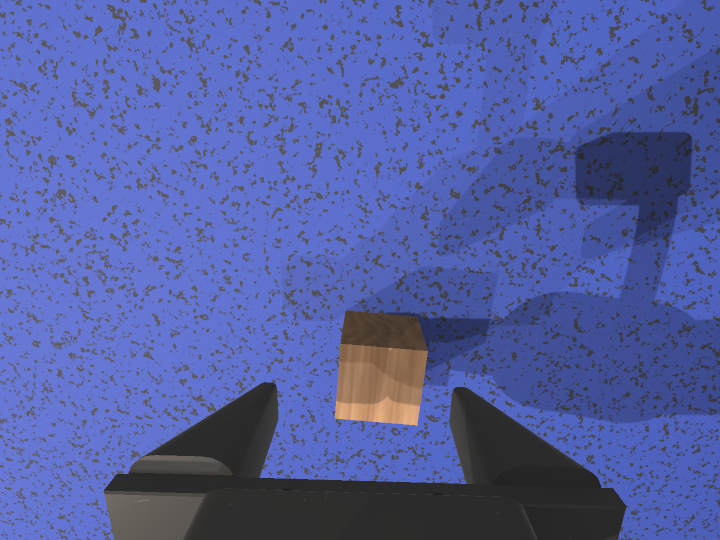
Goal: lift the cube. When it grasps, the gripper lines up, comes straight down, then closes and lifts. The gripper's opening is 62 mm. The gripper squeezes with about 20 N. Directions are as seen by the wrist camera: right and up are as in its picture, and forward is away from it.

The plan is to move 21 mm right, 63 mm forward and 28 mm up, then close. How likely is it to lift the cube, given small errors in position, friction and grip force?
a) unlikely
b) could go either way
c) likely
b

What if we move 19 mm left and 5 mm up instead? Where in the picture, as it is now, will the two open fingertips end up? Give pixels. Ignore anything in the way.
[225, 389] and [397, 393]

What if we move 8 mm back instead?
[273, 409] and [456, 414]

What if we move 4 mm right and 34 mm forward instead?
[302, 376] and [441, 379]

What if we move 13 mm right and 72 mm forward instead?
[330, 357] and [444, 360]
